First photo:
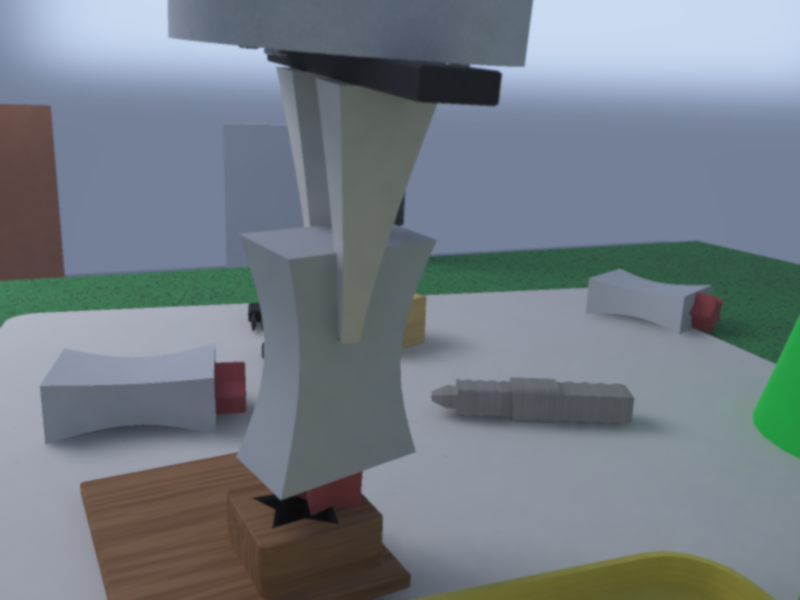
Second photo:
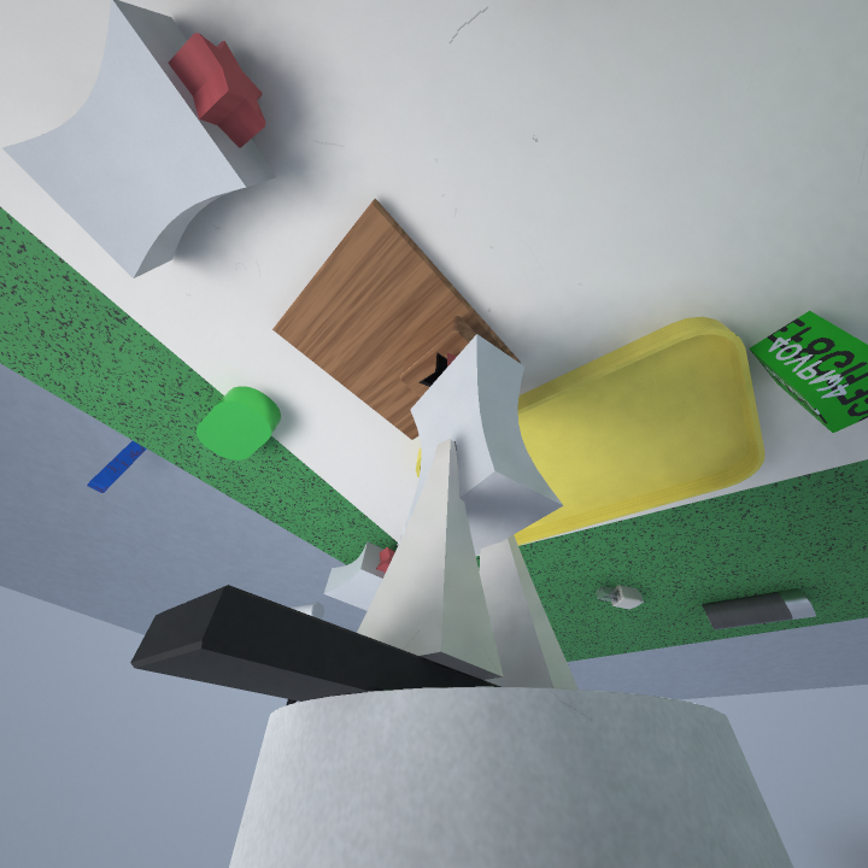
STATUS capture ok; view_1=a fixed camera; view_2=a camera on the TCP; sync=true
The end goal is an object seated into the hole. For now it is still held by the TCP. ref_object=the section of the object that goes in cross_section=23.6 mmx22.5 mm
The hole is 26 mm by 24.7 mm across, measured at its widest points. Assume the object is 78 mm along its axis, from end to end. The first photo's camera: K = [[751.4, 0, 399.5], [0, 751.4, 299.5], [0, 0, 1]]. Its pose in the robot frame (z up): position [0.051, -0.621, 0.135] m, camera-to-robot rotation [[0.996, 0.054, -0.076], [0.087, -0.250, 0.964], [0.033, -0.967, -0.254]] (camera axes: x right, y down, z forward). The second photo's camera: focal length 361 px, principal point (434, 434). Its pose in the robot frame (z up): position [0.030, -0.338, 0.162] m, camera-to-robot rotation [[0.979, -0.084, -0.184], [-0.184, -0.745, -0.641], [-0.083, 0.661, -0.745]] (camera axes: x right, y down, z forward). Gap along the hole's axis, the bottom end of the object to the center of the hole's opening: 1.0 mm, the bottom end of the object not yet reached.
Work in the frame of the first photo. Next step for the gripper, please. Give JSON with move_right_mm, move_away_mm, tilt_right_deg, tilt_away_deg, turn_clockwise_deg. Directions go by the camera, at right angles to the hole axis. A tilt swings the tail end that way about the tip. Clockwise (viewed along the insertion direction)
{"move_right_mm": -6.7, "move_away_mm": -3.4, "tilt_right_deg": -2, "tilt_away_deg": 5, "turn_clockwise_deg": 11}
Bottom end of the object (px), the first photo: (326, 493)
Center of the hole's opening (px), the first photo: (303, 503)
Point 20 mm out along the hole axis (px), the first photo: (303, 439)
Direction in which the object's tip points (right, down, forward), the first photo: [-0.08, 0.94, 0.32]
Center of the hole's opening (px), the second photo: (451, 380)
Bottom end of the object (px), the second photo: (463, 371)
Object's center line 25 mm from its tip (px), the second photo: (465, 407)
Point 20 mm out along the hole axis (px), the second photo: (449, 406)
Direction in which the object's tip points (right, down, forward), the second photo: [0.02, -0.71, 0.71]
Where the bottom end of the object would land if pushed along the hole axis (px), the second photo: (463, 370)
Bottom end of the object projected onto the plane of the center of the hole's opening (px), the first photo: (326, 496)
